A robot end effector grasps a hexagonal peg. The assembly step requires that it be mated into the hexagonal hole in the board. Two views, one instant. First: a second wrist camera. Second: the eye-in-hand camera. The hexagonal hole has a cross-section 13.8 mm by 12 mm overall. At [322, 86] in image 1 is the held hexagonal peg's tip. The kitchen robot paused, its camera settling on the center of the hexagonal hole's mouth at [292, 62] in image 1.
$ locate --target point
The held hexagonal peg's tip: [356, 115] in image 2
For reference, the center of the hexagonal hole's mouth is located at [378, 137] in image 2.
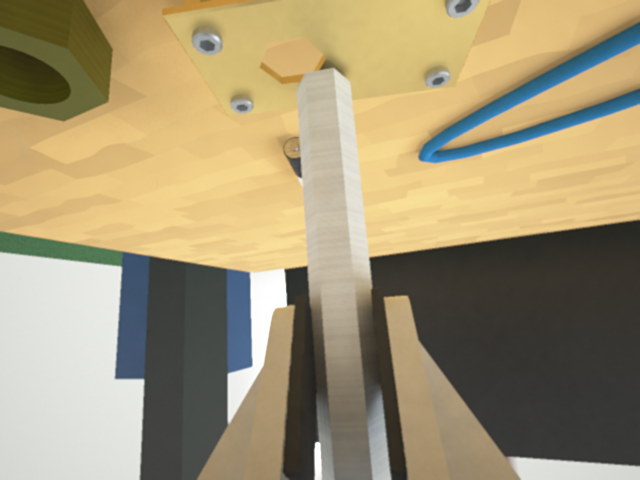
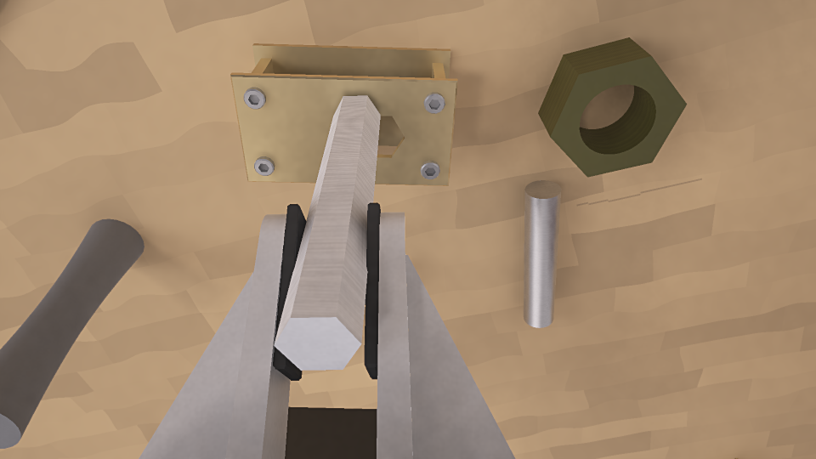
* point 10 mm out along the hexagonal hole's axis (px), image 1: [295, 106]
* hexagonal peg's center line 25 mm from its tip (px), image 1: [332, 194]
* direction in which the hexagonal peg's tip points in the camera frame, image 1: [-0.07, -0.97, 0.23]
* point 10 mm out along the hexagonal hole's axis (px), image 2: [377, 155]
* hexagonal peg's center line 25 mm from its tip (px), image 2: [348, 162]
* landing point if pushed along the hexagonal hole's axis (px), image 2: [357, 113]
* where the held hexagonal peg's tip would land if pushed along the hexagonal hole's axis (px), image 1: [322, 80]

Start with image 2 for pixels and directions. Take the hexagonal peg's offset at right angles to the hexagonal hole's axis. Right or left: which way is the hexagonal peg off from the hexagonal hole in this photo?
It's off to the left.

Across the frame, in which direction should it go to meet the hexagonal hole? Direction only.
right

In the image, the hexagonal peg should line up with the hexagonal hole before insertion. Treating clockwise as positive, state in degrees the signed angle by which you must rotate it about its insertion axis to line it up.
+3°

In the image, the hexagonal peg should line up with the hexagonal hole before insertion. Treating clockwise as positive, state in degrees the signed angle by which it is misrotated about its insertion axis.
-3°

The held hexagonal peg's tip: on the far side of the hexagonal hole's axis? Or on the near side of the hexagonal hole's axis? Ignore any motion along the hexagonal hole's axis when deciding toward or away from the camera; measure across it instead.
near side

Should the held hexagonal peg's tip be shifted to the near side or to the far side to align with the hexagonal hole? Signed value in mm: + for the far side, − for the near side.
5.9

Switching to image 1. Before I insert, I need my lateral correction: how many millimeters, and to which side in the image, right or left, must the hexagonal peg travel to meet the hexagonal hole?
6.0 mm, left
